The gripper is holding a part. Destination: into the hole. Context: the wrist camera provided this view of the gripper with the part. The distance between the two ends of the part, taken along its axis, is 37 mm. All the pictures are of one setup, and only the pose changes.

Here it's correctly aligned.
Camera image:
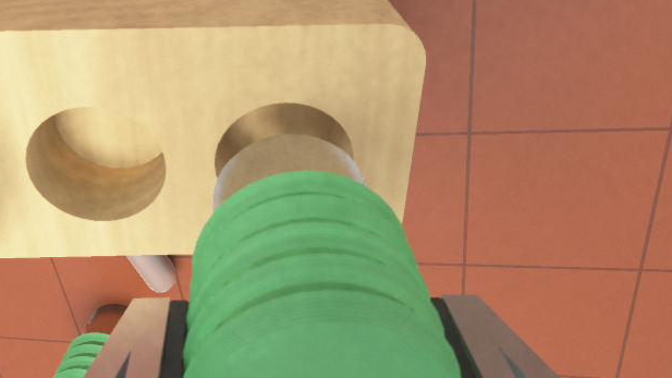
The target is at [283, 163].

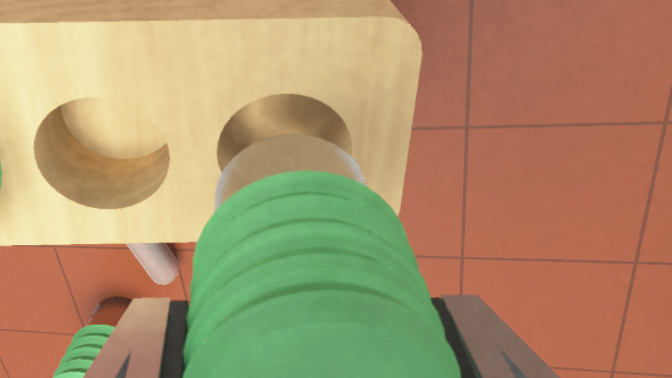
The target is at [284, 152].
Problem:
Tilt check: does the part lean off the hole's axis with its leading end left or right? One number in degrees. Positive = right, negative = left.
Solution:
0
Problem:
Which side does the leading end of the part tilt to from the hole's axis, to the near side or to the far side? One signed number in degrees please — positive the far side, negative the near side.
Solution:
0
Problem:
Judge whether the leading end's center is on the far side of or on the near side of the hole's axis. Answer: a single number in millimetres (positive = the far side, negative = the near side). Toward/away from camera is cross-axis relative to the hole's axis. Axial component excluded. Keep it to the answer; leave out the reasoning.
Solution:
0.1

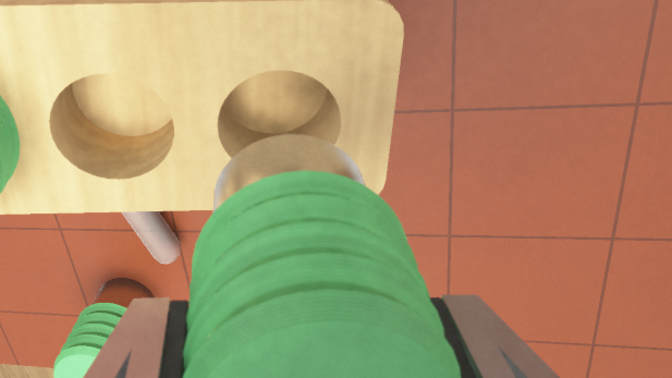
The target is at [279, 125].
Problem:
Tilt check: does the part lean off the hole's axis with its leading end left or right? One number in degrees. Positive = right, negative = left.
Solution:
0
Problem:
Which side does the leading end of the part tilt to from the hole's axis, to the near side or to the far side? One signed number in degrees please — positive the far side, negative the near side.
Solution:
0
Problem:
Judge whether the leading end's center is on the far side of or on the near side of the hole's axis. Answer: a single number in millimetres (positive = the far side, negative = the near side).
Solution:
-0.1

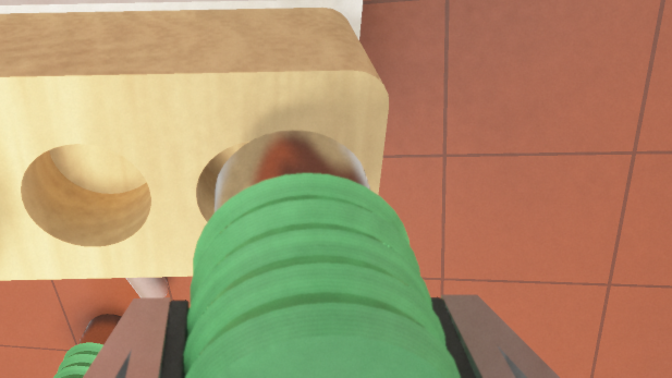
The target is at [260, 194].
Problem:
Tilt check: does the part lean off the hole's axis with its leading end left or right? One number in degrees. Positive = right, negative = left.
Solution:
1
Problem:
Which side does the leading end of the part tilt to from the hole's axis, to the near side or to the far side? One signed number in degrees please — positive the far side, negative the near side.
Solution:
-3
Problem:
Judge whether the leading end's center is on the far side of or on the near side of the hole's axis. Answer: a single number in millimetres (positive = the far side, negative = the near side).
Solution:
-10.6

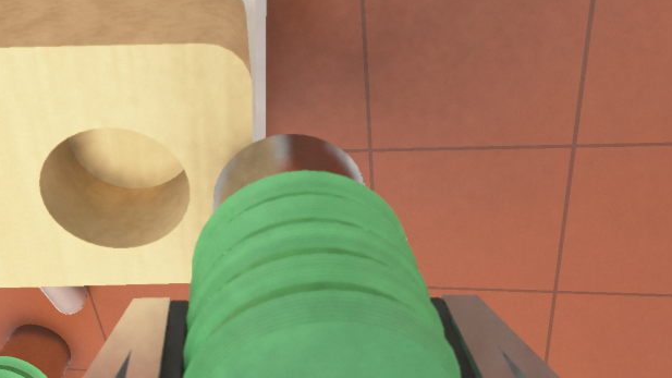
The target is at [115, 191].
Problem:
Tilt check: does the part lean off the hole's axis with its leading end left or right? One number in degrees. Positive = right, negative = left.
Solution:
0
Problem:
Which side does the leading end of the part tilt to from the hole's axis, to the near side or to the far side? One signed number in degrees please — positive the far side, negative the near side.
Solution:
0
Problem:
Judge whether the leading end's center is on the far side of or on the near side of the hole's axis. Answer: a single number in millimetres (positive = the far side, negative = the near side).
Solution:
-2.9

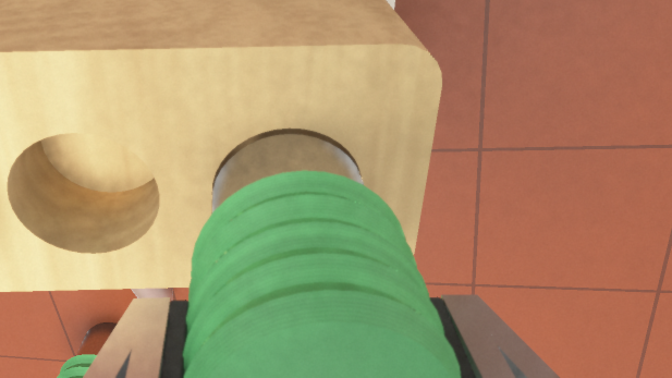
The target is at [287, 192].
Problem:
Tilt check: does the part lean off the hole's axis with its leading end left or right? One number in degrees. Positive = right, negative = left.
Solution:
0
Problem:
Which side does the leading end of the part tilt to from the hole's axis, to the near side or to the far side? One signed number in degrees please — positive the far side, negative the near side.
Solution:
0
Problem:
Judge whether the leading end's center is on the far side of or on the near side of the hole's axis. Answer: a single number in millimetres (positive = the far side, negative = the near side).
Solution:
-0.1

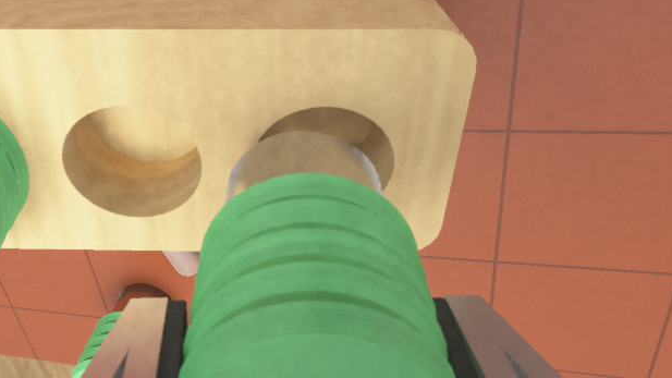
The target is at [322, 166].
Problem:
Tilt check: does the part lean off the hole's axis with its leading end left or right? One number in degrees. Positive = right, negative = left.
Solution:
2
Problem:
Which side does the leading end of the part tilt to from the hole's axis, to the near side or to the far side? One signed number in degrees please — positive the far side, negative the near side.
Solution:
1
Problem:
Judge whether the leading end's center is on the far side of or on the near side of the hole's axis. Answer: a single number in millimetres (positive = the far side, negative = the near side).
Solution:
-1.2

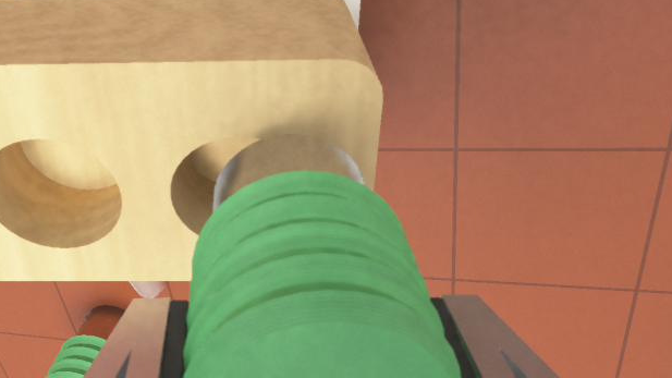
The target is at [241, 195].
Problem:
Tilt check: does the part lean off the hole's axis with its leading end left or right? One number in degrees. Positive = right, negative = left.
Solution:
-2
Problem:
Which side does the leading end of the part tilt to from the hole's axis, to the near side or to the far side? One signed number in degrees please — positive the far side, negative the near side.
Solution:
2
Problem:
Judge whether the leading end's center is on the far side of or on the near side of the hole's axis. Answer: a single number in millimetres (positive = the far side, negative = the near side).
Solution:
-3.6
